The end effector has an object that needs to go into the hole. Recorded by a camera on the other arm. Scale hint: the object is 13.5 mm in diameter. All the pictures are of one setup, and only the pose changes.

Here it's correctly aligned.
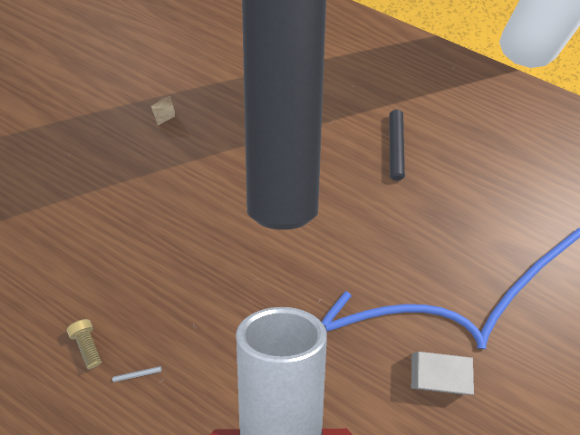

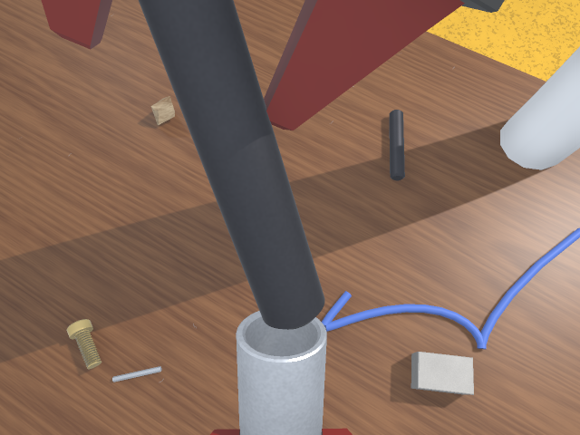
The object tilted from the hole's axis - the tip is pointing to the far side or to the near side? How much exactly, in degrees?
5° to the far side
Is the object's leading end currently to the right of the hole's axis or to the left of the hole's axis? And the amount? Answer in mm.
2.9 mm right

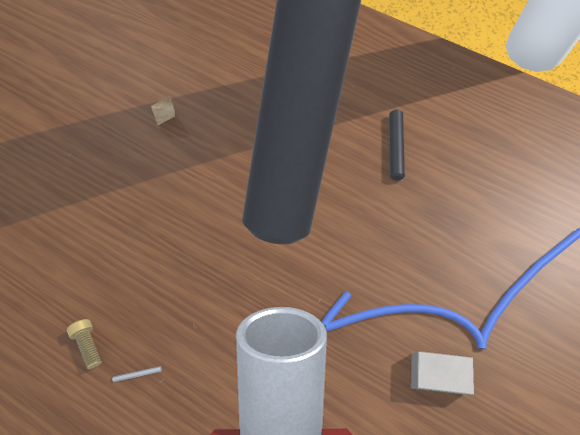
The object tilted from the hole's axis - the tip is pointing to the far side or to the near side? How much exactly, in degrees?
0°
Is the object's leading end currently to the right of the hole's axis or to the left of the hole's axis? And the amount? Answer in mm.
1.5 mm left

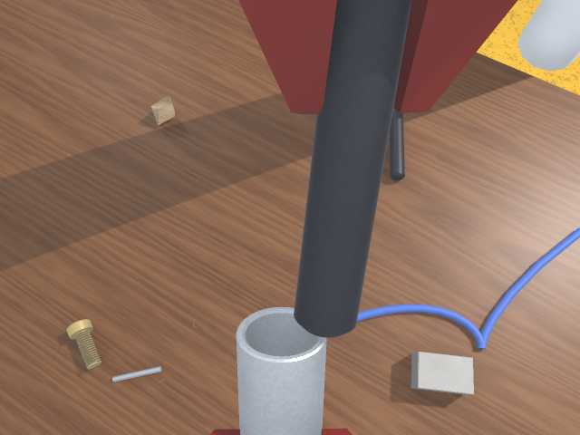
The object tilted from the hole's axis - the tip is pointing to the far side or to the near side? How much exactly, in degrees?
2° to the near side
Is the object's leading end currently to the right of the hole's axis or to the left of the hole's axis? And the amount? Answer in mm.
9.0 mm right

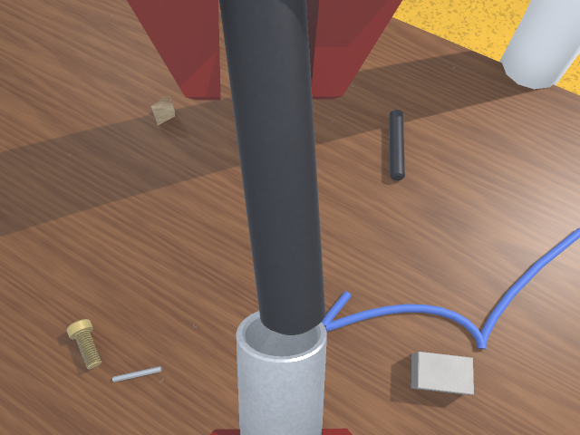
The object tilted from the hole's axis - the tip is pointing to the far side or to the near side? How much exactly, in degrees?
1° to the far side
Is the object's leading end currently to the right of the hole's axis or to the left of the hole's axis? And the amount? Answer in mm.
2.4 mm right

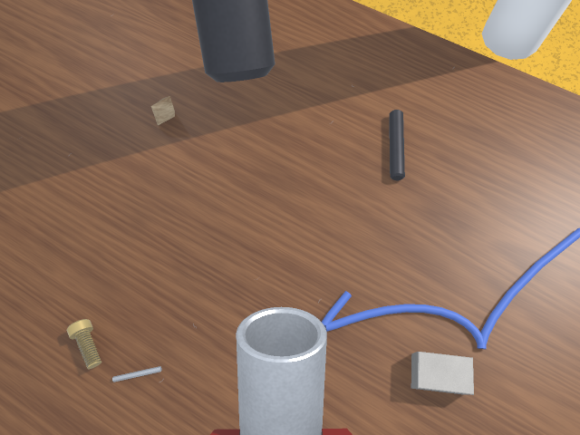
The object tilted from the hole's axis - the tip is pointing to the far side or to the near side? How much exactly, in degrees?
1° to the far side
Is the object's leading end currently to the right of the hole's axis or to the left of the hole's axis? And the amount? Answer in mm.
7.6 mm left

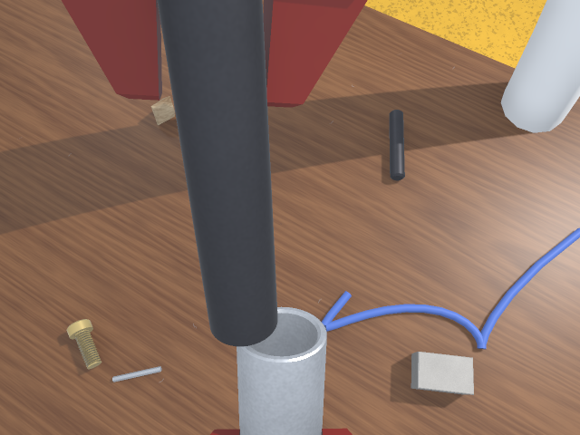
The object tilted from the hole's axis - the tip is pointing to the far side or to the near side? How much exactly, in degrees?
11° to the far side
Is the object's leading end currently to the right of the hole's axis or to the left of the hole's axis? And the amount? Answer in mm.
7.6 mm left

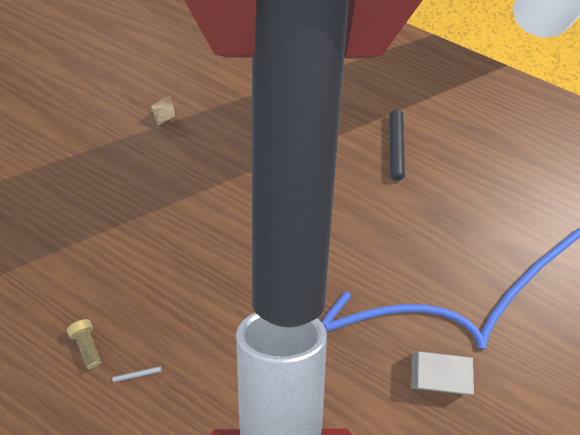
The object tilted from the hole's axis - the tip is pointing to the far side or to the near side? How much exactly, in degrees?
2° to the far side
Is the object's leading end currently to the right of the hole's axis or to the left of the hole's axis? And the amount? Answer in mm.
1.2 mm right
